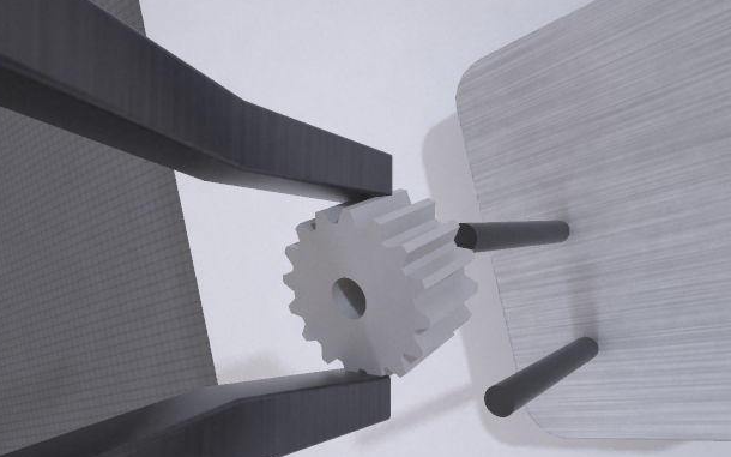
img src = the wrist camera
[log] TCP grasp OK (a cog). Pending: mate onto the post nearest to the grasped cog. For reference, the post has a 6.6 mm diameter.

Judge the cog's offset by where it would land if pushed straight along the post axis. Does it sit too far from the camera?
No.
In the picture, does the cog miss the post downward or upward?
It misses downward in the picture.
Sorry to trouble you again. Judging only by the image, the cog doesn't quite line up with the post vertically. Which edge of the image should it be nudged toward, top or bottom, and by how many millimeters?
Top, 5 mm
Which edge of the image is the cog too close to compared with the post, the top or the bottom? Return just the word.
bottom
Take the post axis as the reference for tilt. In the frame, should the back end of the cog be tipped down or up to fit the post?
up
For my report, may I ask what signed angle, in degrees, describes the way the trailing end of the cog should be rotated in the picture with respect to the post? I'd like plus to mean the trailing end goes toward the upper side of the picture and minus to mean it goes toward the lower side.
+13°
